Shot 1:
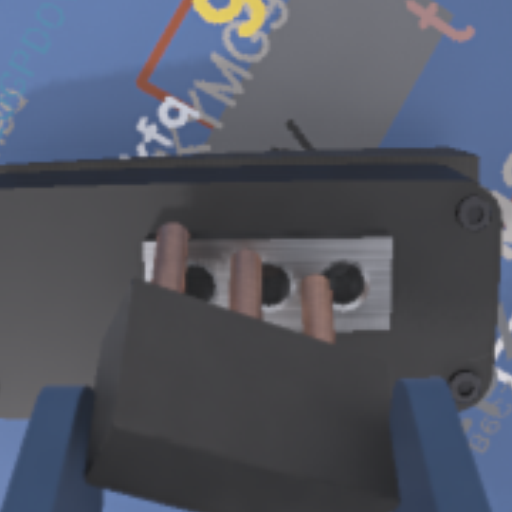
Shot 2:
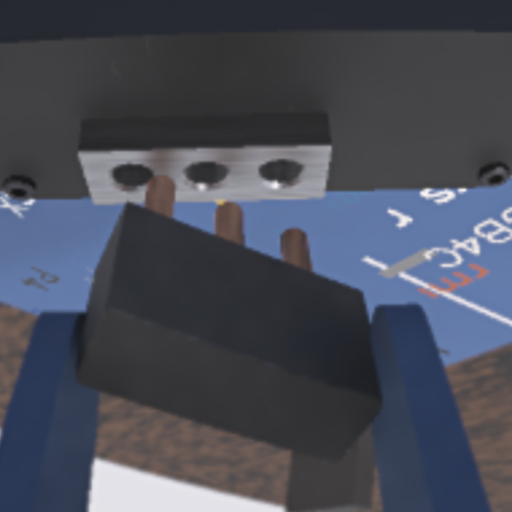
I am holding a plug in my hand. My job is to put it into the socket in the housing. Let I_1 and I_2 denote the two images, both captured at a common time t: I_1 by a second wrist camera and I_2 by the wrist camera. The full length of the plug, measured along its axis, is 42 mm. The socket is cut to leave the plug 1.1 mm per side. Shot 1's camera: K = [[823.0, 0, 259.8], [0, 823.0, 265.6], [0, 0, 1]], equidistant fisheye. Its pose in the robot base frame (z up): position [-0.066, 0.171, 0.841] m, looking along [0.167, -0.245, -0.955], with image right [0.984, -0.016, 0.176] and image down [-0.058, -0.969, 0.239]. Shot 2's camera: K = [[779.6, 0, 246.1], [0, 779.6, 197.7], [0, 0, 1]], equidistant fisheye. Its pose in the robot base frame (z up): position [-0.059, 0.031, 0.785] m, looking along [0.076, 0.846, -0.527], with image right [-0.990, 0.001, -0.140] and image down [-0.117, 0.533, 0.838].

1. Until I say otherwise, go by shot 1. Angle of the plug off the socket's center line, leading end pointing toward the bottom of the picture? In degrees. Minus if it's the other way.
-27

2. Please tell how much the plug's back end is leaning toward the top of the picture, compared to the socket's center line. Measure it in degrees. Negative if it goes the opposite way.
-27

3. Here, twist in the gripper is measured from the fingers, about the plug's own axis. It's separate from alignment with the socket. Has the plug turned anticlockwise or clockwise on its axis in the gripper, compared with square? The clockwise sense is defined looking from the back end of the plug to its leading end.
clockwise

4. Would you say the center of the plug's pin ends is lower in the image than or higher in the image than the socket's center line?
higher

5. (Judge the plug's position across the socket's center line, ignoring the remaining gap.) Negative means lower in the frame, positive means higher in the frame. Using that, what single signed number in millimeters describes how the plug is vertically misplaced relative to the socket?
+5.2 mm

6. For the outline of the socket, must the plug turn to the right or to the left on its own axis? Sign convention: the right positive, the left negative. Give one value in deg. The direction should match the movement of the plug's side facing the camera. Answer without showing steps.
-27
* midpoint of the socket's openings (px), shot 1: (268, 286)
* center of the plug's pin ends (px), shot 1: (245, 261)
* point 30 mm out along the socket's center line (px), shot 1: (272, 351)
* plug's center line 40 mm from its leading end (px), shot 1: (245, 482)
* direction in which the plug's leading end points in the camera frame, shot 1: [-0.01, -0.66, 0.75]
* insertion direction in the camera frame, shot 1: [0.00, -0.25, 0.97]
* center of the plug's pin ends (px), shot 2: (228, 214)
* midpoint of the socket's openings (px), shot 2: (206, 176)
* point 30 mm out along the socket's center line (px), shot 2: (207, 351)
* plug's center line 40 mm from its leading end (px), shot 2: (232, 384)
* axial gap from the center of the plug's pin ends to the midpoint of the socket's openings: 4.0 mm
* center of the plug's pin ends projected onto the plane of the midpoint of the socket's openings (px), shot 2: (228, 193)
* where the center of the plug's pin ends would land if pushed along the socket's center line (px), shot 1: (246, 255)
